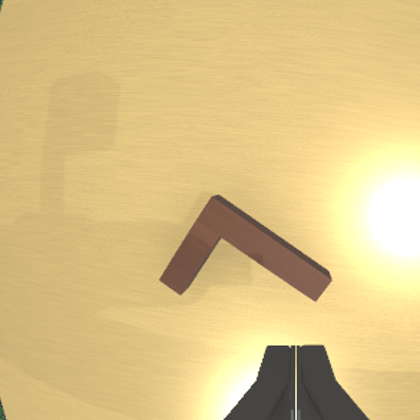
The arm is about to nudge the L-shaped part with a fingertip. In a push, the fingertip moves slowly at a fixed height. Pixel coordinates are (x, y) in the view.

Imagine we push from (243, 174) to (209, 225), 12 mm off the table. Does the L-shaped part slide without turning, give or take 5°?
No.
